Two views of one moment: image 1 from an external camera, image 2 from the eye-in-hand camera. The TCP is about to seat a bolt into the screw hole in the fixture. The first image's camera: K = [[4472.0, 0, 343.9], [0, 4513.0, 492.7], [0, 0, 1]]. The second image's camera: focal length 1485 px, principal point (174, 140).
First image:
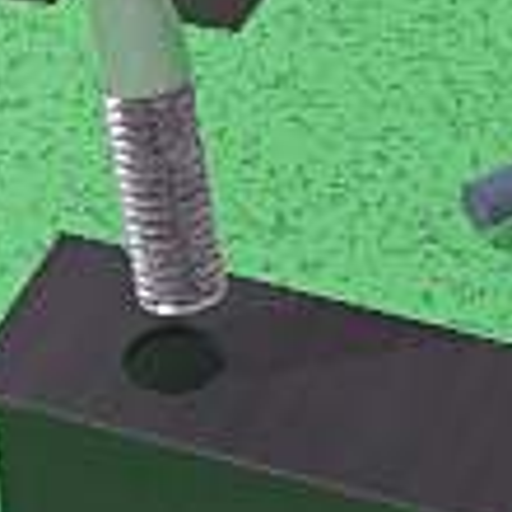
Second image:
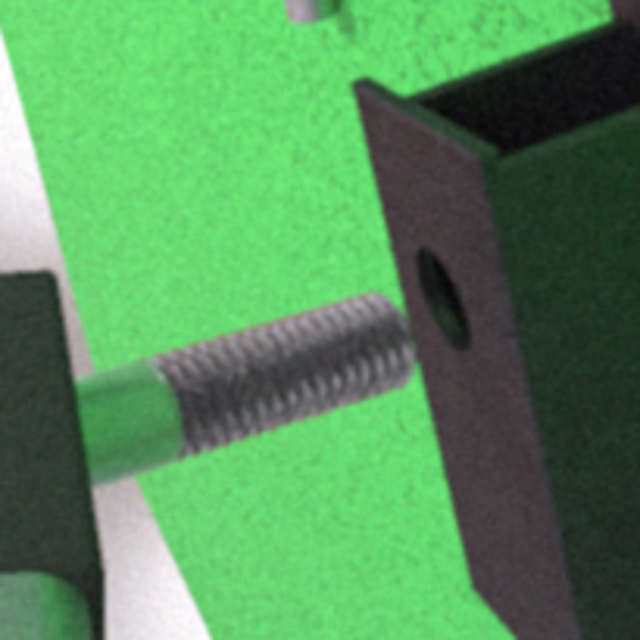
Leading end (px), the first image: (183, 295)
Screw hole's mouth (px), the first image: (174, 358)
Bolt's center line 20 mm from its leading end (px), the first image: (159, 153)
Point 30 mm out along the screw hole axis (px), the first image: (161, 180)
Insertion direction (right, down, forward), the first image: [0.03, 0.72, 0.69]
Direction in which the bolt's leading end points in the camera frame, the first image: [0.14, 0.87, 0.48]
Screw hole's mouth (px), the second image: (442, 299)
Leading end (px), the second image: (387, 339)
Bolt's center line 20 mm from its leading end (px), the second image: (239, 385)
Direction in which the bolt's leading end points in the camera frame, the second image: [0.88, -0.20, 0.43]
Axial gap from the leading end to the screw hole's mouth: 8.7 mm
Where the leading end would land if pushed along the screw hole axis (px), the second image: (454, 312)
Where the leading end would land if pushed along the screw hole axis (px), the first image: (186, 345)

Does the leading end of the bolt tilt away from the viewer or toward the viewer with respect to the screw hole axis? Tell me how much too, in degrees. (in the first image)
Toward, 16°

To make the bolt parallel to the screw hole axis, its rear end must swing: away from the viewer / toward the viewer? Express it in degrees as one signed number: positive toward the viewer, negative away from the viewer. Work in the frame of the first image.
16

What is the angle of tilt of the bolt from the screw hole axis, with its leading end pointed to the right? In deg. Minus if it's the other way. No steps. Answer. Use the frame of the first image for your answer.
5

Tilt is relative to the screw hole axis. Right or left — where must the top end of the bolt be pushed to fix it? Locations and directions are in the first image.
It must be pushed to the right.

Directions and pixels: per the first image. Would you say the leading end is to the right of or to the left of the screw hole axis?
Right

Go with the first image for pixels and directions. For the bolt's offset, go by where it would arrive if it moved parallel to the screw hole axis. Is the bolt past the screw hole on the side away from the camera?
Yes

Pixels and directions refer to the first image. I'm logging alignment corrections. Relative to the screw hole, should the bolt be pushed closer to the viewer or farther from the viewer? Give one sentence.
It should be pushed closer to the viewer.

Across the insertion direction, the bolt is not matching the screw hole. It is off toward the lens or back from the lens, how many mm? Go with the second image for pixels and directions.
Toward the lens, 2.2 mm.

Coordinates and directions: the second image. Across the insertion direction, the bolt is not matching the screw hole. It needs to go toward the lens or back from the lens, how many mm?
Back from the lens, 2.2 mm.
